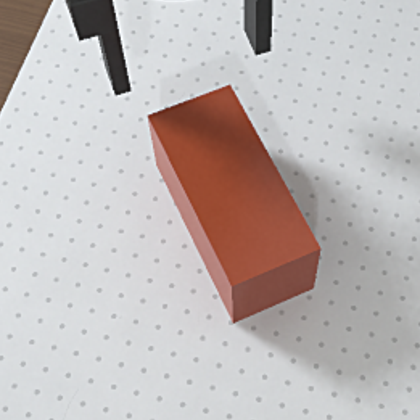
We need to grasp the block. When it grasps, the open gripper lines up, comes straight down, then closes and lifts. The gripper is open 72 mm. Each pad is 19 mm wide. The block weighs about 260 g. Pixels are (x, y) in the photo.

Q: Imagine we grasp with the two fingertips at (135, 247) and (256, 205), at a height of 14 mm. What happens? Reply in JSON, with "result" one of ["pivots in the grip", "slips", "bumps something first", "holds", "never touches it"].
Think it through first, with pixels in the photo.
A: Way in: a finger hits the block at (278, 179).
Answer: {"result": "bumps something first"}
